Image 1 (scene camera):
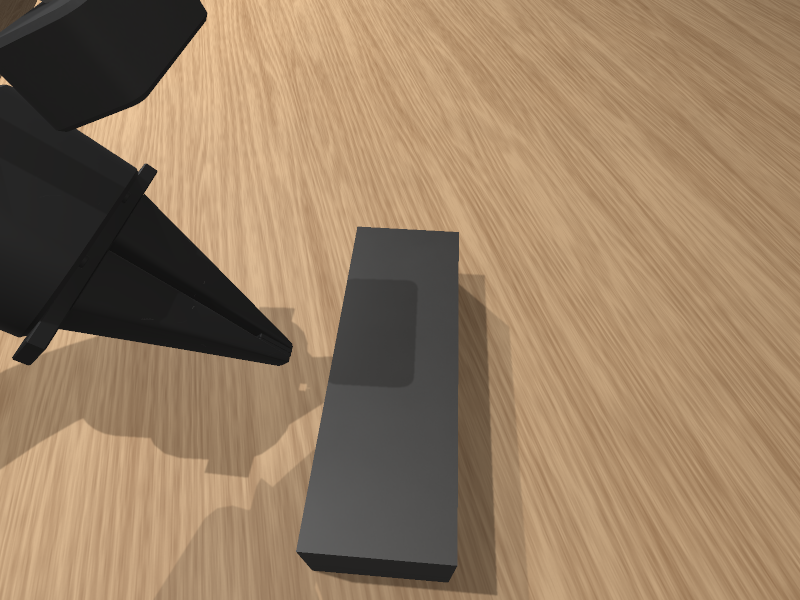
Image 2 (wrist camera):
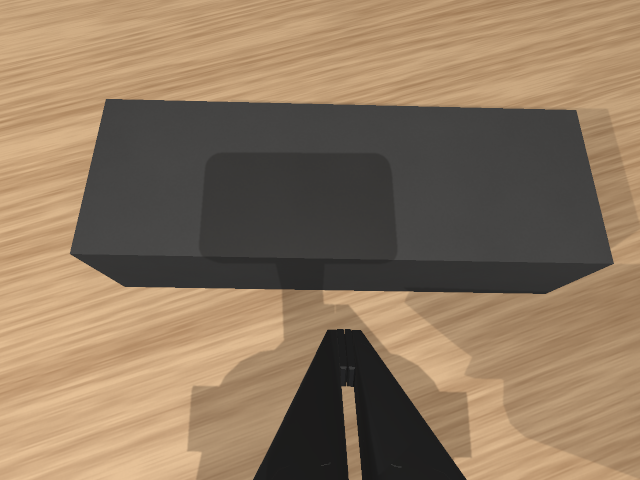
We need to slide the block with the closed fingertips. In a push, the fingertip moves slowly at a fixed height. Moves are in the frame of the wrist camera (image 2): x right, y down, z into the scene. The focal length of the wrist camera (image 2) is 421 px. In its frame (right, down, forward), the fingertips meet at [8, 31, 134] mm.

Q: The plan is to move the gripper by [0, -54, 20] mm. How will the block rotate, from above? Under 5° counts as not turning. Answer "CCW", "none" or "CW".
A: none

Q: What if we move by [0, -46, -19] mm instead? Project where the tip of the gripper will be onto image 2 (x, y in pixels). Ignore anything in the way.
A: [347, 184]

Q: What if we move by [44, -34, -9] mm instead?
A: [493, 228]
